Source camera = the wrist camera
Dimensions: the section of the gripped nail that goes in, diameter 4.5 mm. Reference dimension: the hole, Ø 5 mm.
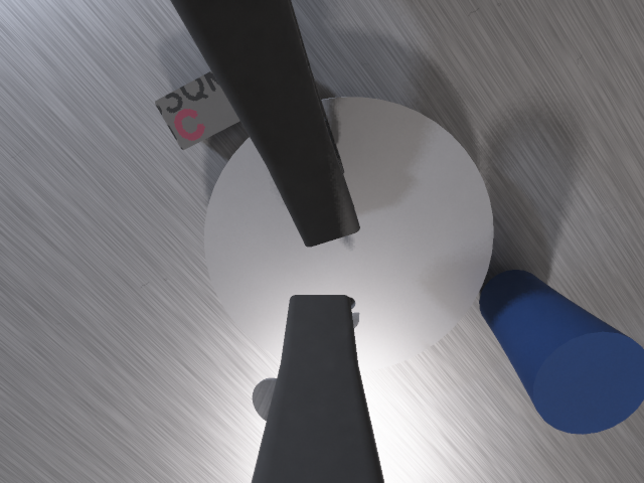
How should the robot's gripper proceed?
Tilt the gripped nail's tail end 21° to the right and 12° away from the viewer, pivoting on its tip. Shift the gripped nail 3 mm to the left and 4 mm away from the viewer. Then guide it straight in.
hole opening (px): (348, 303)
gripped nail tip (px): (358, 313)
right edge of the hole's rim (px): (355, 302)
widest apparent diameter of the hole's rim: 14 px
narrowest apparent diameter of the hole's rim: 13 px
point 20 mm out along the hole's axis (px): (353, 331)
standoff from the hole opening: 16 mm
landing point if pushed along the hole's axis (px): (353, 291)
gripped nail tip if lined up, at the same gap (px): (352, 325)
